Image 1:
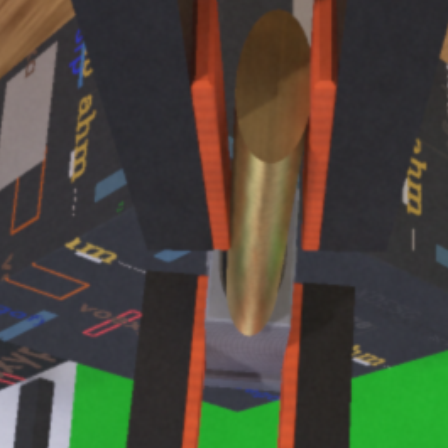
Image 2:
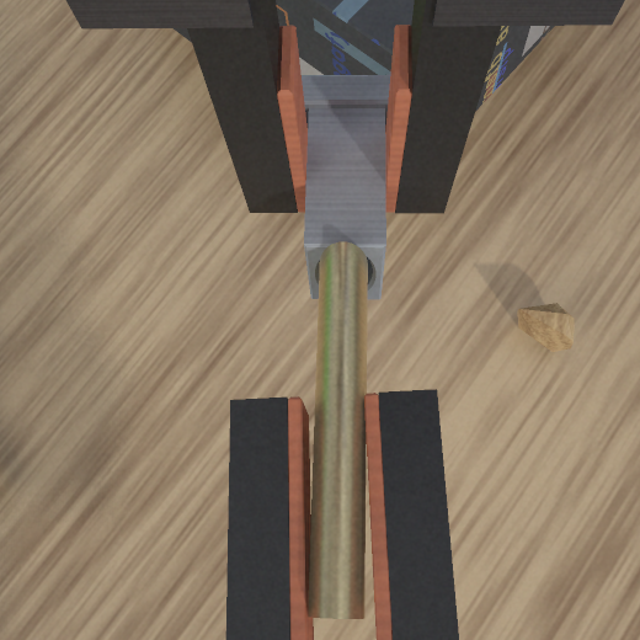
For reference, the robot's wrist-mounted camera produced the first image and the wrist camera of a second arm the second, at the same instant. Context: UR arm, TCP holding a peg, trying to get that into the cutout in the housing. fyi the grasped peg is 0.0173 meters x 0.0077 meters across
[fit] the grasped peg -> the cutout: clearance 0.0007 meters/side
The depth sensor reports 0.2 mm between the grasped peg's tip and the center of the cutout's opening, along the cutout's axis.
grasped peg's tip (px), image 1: (252, 280)
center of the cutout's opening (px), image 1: (253, 252)
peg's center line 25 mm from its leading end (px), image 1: (261, 205)
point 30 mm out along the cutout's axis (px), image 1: (261, 154)
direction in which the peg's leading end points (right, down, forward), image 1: [-0.02, 0.26, 0.97]
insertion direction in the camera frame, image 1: [-0.02, 0.26, 0.97]
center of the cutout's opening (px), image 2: (345, 275)
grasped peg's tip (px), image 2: (343, 265)
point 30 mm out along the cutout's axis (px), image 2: (342, 457)
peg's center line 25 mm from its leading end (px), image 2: (340, 419)
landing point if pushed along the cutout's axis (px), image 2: (343, 264)
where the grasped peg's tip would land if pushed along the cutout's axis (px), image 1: (252, 280)
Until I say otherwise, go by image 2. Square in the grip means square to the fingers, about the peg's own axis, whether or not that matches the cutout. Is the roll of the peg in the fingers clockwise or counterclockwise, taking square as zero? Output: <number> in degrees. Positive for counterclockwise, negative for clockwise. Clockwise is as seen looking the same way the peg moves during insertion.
-3
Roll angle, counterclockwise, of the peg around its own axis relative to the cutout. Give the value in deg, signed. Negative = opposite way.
0
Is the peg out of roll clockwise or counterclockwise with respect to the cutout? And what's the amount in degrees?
0 deg
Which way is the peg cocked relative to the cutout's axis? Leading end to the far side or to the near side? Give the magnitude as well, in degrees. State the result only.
0 deg
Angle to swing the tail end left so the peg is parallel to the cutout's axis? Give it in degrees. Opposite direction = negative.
0
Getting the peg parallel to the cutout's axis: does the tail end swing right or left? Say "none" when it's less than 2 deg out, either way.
none
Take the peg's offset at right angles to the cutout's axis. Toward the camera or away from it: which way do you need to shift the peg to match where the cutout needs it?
Away
